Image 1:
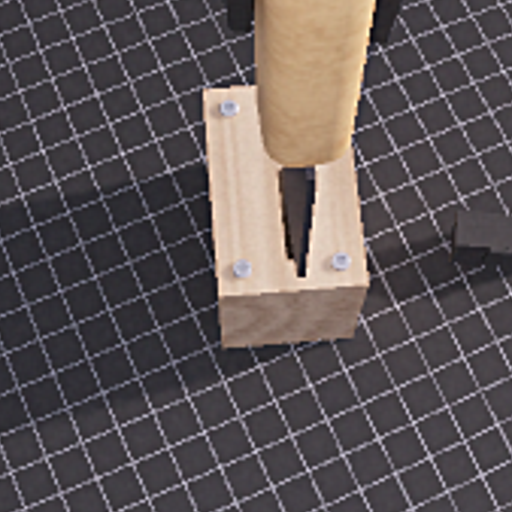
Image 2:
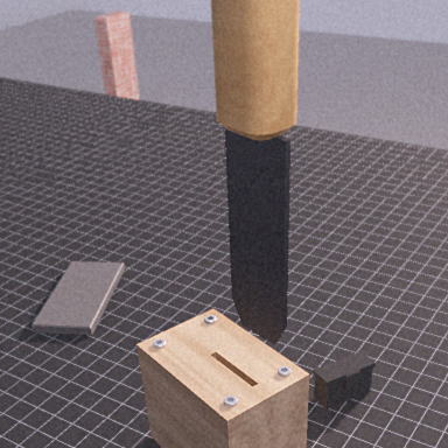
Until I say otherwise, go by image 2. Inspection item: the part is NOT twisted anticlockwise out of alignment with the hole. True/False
False
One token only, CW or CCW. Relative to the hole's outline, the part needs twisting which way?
CW
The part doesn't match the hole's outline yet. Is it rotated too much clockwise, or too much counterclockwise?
It's rotated too much counterclockwise.
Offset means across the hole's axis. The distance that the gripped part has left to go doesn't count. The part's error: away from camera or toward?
Toward the camera.
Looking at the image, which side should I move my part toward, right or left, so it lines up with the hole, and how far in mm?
Left, 7.9 mm
